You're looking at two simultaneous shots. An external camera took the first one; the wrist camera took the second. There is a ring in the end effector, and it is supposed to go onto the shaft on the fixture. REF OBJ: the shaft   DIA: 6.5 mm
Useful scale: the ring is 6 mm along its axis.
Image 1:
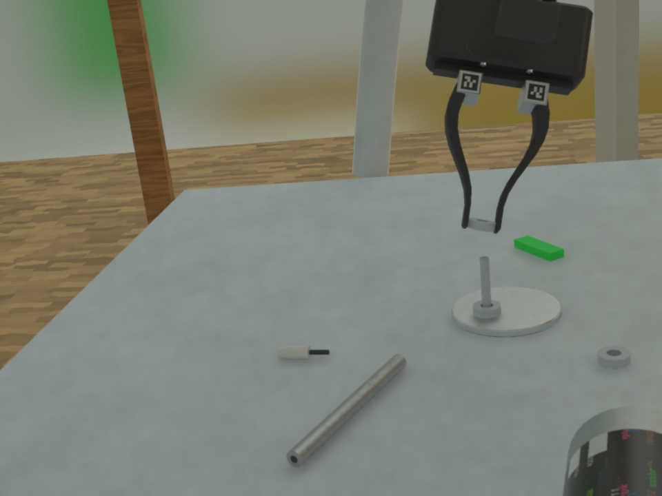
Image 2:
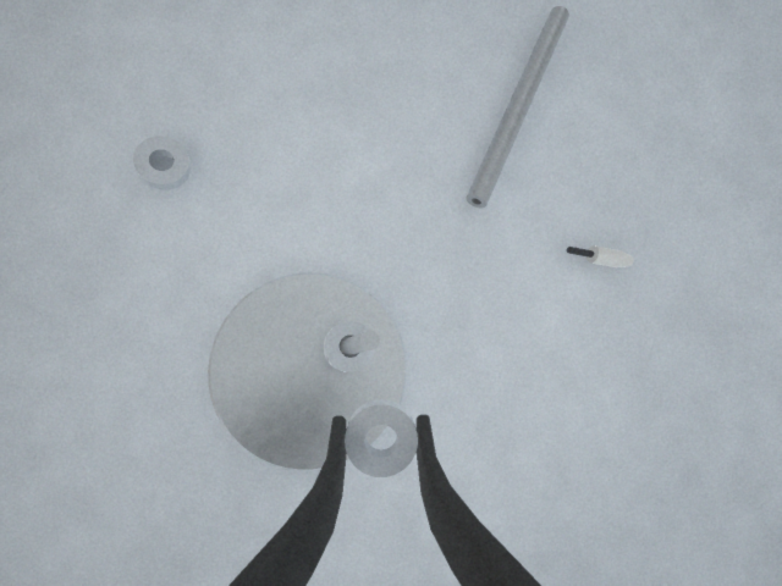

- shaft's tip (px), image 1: (484, 257)
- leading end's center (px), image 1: (480, 229)
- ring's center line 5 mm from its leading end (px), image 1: (481, 222)
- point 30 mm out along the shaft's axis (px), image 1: (482, 217)
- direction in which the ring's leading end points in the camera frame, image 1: [-0.15, 0.97, 0.18]
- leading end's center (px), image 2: (381, 433)
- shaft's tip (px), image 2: (370, 340)
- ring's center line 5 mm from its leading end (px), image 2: (381, 439)
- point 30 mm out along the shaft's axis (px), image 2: (395, 332)
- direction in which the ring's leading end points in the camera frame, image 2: [-0.02, -0.01, 1.00]
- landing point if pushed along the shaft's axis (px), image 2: (371, 429)
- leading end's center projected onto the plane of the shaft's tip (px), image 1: (481, 244)
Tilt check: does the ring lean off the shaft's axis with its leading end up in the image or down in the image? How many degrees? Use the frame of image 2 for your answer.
up, 10°
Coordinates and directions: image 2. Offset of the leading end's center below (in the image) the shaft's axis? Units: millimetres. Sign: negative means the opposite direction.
27.5
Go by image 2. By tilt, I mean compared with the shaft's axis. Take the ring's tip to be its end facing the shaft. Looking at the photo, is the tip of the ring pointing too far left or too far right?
It's pointing too far right.
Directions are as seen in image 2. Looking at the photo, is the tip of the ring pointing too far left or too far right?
It's pointing too far right.
